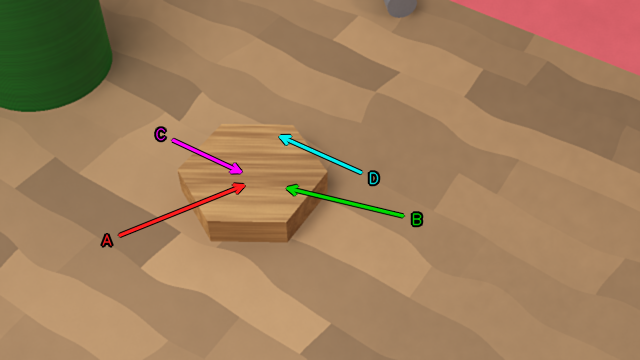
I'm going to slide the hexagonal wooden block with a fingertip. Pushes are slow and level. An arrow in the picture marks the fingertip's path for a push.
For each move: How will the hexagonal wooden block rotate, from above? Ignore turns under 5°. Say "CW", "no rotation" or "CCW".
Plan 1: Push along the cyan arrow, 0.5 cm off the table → CCW
